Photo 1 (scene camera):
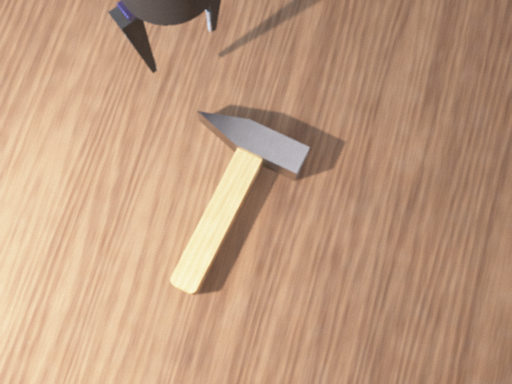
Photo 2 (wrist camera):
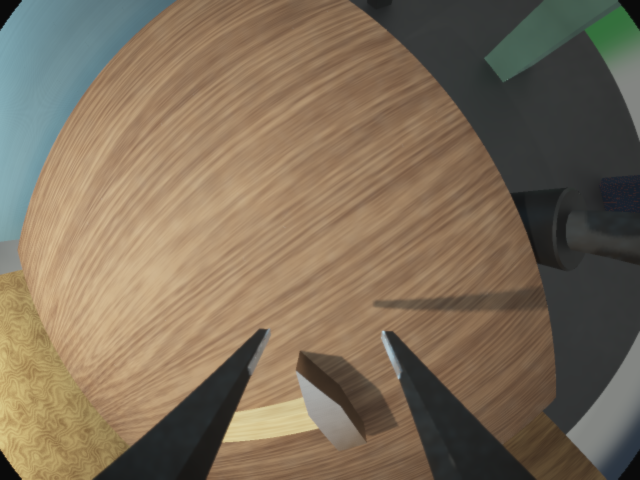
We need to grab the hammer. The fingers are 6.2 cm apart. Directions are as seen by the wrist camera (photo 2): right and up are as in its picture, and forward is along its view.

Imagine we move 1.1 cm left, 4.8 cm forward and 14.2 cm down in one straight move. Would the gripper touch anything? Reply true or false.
true
